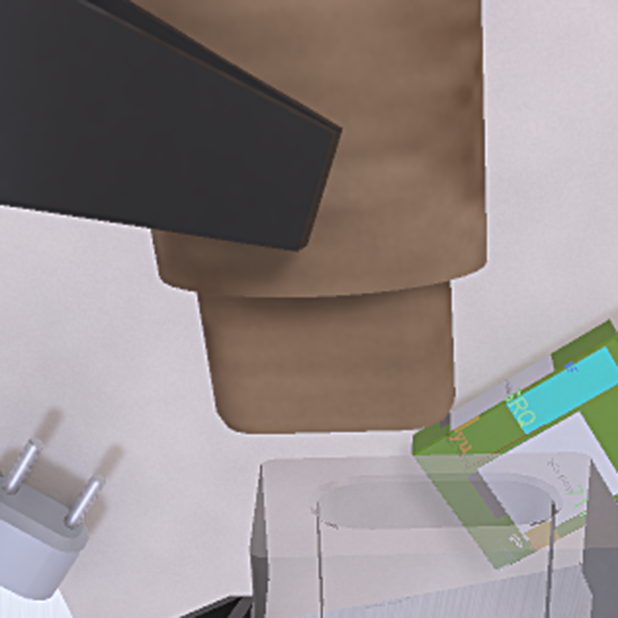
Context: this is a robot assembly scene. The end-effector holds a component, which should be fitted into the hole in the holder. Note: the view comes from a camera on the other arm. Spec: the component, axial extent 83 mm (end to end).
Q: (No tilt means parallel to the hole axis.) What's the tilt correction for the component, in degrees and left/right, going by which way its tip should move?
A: 3° left
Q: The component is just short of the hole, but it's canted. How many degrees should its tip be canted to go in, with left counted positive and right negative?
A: +3°
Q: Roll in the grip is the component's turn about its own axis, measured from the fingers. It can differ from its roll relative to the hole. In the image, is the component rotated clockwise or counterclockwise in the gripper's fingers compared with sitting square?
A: counterclockwise
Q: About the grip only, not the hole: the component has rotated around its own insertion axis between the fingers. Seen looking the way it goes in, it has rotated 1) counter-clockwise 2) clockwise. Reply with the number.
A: 1
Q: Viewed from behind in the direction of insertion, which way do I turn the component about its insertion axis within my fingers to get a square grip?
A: Clockwise
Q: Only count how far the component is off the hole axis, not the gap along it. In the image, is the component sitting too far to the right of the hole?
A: No
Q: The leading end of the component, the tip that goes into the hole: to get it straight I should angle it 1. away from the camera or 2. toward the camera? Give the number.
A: 2
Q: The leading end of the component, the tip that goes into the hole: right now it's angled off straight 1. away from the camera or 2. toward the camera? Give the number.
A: 1
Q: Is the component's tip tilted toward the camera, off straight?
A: No.
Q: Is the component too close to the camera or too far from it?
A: Too close
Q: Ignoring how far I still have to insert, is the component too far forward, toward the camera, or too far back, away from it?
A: It's too far forward.
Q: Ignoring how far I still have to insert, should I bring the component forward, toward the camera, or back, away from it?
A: I should bring it back.
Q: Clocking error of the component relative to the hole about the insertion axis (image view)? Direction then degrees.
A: CW 7 deg
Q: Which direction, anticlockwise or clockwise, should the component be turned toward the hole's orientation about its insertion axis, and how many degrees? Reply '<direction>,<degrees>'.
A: anticlockwise,7
